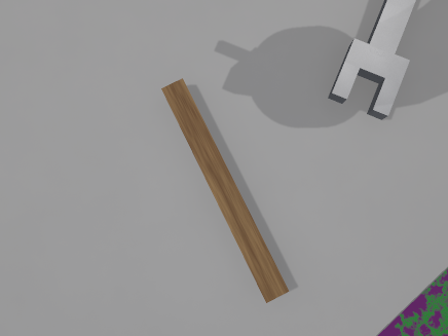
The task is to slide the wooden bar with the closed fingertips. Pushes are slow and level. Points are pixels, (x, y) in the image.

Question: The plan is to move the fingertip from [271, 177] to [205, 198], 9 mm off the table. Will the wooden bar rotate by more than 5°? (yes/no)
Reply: yes
